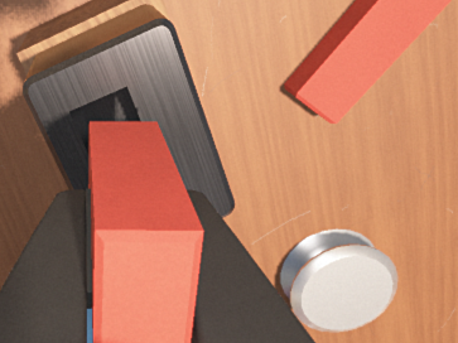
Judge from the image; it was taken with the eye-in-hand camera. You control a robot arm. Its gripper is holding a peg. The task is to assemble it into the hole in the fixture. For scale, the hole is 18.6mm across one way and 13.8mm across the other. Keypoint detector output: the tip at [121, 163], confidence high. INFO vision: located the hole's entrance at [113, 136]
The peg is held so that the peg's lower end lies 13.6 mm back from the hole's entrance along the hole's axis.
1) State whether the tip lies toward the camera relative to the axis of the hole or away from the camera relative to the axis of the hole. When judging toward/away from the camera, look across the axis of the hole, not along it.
Away
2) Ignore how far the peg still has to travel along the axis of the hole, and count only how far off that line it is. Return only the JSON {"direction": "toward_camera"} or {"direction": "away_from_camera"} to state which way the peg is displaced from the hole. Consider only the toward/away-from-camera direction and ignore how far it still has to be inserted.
{"direction": "away_from_camera"}
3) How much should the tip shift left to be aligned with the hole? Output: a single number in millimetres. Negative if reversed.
1
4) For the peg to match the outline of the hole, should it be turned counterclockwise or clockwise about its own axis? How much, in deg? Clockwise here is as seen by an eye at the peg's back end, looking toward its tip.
Counterclockwise, 23.8°
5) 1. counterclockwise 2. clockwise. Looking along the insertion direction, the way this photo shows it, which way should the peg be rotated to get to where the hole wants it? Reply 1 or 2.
1
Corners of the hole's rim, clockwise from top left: [69, 111], [127, 86], [156, 160], [101, 182]
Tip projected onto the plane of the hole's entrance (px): [117, 142]
